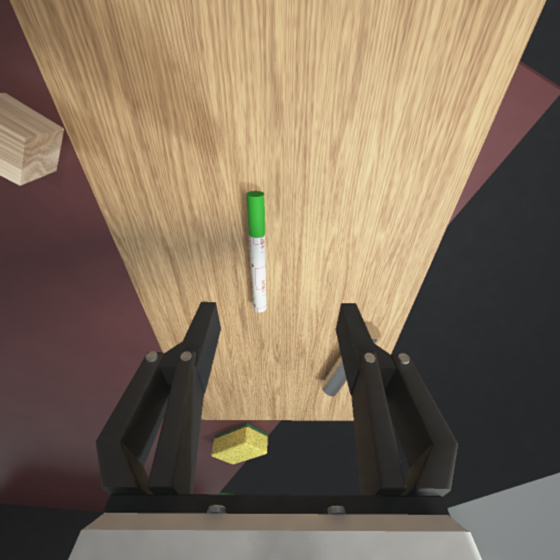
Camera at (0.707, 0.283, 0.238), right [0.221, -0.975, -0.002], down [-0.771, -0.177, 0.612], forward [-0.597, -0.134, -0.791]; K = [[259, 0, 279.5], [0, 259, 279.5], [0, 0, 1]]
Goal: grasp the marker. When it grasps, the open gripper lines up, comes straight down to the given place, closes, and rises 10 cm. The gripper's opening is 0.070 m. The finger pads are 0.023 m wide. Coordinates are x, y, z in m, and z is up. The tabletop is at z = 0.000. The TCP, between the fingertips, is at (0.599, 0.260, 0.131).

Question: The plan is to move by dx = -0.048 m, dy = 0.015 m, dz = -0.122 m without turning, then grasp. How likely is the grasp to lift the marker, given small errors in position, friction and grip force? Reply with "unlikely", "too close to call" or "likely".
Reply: likely

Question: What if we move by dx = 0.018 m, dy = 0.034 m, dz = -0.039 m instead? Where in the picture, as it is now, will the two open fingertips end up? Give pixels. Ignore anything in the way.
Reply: (179, 246) and (287, 247)

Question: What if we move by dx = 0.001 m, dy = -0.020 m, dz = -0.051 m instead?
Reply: (258, 271) and (352, 271)

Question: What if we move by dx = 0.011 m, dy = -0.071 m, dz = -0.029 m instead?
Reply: (331, 290) and (433, 291)

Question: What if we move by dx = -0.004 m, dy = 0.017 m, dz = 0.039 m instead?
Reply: (165, 376) and (314, 377)

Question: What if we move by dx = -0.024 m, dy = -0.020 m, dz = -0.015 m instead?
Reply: (248, 328) and (348, 329)

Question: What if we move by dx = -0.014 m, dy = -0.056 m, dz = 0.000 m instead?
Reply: (303, 345) and (411, 345)

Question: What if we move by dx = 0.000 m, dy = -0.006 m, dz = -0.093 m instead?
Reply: (245, 240) and (325, 241)

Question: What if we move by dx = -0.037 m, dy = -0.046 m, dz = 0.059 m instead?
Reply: (281, 462) and (417, 463)
